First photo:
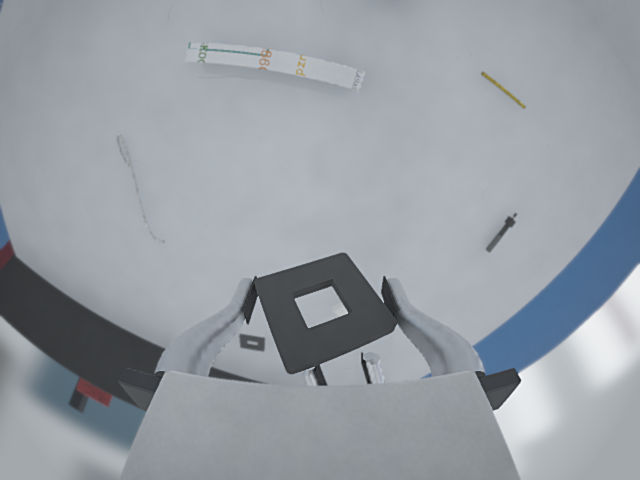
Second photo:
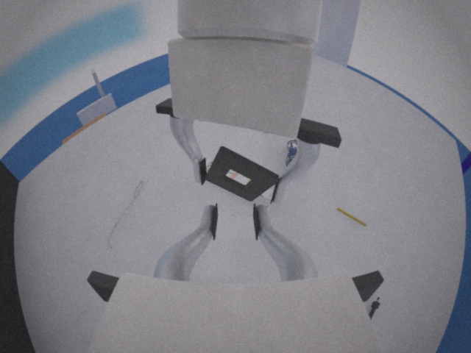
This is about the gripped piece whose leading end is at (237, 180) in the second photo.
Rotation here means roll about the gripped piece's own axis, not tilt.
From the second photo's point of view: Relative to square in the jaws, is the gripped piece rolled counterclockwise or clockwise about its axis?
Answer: Clockwise
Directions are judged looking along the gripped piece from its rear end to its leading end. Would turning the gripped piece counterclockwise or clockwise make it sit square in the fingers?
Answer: Clockwise
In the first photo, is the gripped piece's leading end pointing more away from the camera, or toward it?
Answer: Away
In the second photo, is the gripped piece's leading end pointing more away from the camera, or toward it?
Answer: Toward
